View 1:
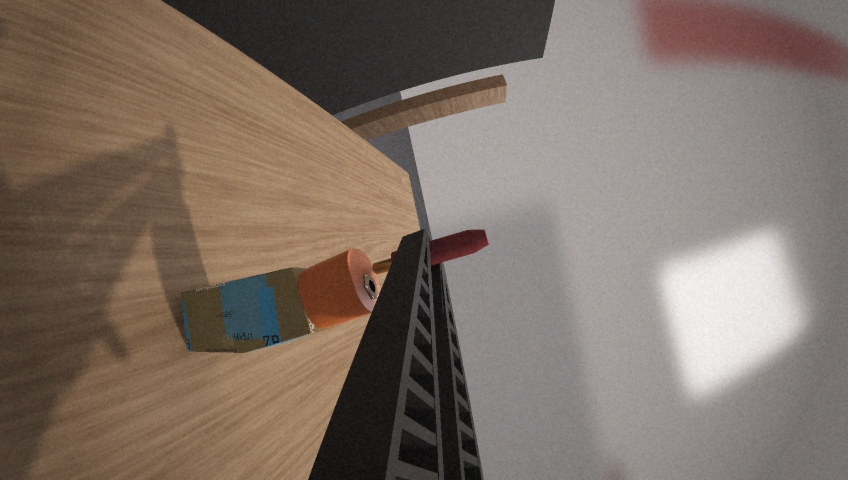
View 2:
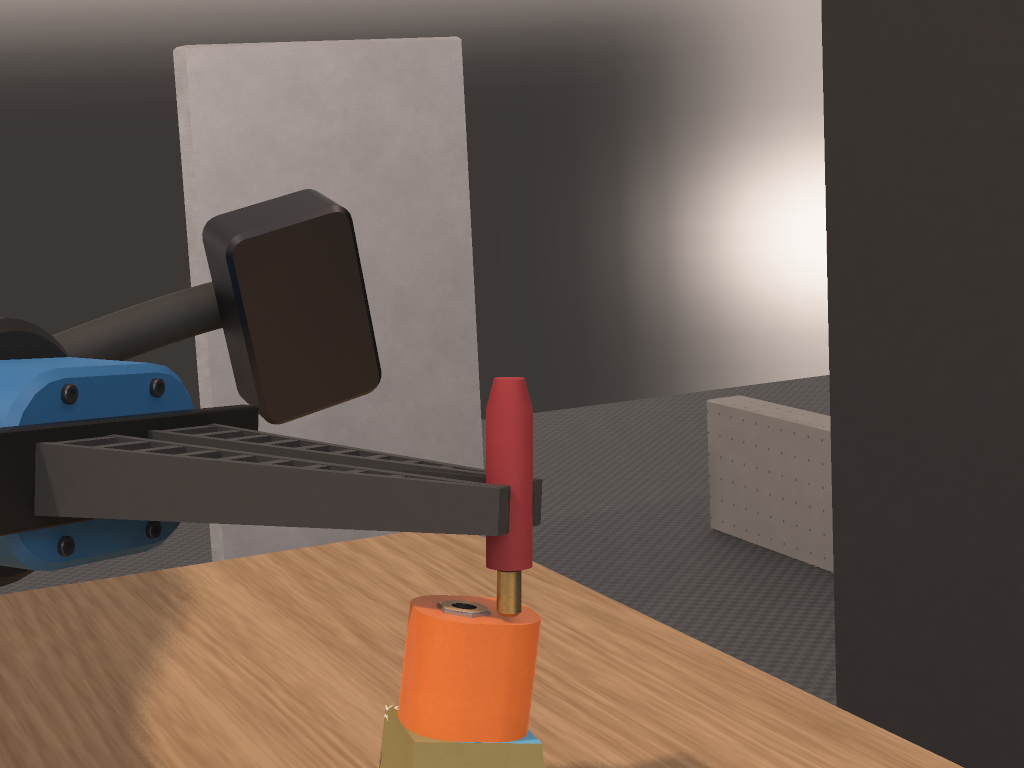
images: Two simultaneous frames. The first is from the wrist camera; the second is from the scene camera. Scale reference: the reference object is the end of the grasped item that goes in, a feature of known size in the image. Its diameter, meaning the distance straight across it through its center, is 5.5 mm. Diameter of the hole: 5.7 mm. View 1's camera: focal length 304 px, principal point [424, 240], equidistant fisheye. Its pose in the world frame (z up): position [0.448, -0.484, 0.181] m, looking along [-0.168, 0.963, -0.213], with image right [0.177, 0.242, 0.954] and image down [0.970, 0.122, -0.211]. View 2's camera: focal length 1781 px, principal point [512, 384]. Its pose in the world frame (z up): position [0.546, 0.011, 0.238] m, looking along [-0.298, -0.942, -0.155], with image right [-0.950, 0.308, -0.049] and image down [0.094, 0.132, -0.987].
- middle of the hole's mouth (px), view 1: [372, 286]
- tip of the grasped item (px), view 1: [374, 269]
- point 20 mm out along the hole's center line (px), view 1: [413, 270]
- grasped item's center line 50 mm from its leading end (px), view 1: [480, 238]
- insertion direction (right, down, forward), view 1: [-0.91, 0.37, 0.18]
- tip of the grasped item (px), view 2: [509, 614]
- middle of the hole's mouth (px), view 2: [464, 606]
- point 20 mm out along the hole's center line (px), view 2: [474, 518]
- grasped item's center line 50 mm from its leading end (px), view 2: [509, 390]
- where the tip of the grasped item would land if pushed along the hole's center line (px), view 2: [508, 616]
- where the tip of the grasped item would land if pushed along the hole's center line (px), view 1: [373, 269]
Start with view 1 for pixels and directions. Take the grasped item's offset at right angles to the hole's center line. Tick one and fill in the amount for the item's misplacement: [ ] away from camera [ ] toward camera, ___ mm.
Away from camera, 9.1 mm
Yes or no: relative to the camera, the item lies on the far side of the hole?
Yes
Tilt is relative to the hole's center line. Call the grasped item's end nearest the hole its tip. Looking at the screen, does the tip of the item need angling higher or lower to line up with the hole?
Lower
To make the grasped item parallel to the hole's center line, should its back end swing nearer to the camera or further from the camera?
further
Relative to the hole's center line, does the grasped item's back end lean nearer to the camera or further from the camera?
nearer
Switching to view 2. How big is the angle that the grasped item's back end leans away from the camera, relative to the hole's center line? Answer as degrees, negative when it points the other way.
0
